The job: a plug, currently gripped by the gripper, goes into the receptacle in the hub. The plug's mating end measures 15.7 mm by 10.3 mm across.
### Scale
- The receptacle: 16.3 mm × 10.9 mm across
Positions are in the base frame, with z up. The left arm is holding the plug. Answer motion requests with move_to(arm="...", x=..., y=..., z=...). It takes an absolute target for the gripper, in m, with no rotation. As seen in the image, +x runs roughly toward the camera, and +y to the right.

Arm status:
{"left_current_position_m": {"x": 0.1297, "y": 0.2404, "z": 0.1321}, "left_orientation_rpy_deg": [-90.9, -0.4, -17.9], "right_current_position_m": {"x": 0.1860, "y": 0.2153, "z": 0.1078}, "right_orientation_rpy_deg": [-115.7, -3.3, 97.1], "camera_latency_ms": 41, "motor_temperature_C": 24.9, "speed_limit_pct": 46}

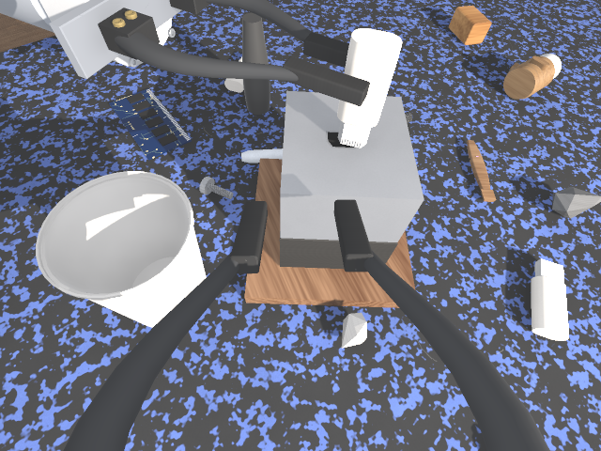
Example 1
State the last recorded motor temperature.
24.9 C

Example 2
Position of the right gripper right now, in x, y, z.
{"x": 0.1860, "y": 0.2153, "z": 0.1078}

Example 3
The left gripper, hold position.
move_to(arm="left", x=0.1297, y=0.2404, z=0.1321)
